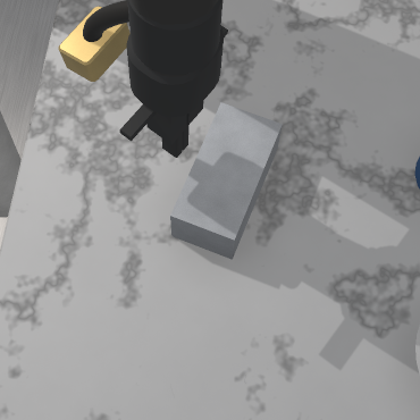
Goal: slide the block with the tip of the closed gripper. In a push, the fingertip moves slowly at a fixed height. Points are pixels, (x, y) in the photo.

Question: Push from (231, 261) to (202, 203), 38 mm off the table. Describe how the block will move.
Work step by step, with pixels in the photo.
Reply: In the photo, it goes mostly up.
The center of mass is at (226, 180). Projected to the push's height, it's at (227, 173).
The push's line passes left of the center of mass.
Pushing up, left of the center of mass, turns it clockwise.
Answer: It slides, and turns clockwise by about 20° (seen from above).
